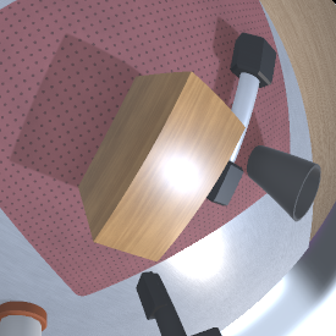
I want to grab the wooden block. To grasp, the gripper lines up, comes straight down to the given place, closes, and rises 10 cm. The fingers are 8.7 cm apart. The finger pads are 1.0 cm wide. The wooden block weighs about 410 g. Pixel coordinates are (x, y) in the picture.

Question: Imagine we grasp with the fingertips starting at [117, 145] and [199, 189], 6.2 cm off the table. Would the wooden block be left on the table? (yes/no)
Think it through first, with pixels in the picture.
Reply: Way in: clear.
The fingers overlap it by 2.6 cm from their tips.
Width at the pads: 6.1 cm
Once gripped, the pads press on it head-on.
Weight: about 410 g
Center of mass: [151, 160], 0.1 cm horizontally from the middle of where it's gripped
The pads can hold that.
Answer: no
